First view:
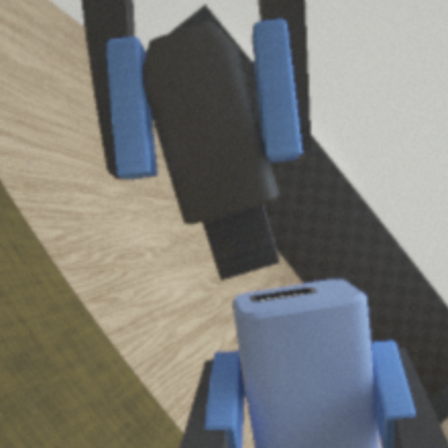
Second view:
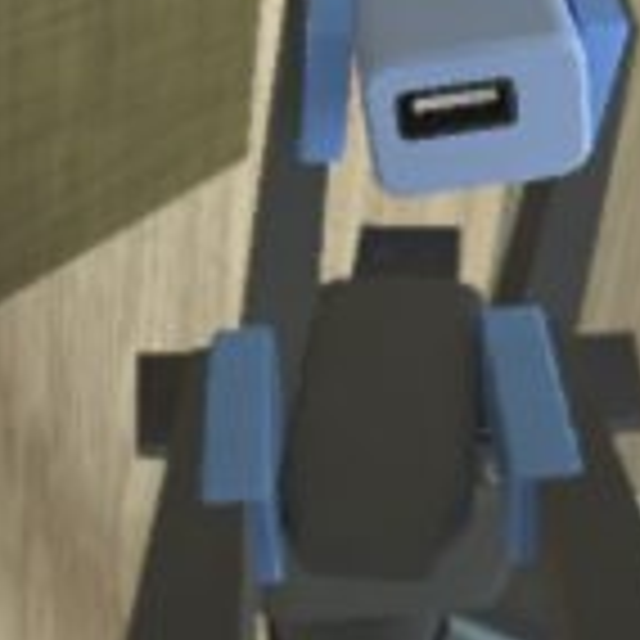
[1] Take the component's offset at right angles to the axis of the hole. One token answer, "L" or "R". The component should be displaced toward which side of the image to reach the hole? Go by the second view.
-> R

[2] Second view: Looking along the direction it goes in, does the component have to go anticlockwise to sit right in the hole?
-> Yes

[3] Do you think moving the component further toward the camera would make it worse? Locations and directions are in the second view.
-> No

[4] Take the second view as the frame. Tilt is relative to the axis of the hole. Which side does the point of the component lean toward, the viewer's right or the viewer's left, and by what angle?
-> The viewer's right, 10°
